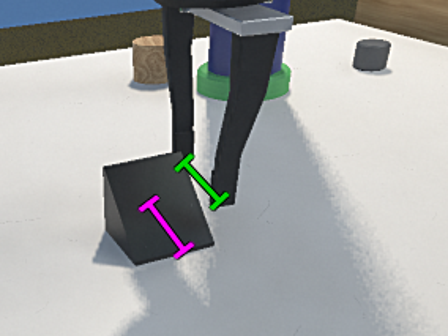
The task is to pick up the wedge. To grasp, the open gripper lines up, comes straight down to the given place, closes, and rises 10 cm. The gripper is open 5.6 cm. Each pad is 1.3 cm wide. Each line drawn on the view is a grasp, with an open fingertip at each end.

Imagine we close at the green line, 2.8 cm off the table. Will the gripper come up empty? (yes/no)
yes
